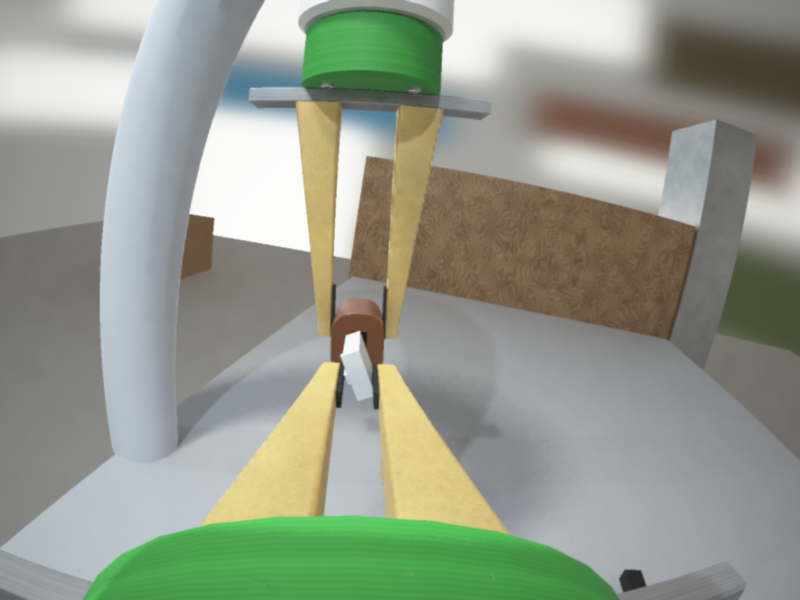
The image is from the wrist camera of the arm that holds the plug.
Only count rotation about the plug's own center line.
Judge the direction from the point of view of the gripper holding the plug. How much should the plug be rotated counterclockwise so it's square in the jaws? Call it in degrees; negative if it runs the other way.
-21
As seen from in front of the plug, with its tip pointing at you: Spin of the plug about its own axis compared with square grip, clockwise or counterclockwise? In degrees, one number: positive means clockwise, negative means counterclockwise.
21
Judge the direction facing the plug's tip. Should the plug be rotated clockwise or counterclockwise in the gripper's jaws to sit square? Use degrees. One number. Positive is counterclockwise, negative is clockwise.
21
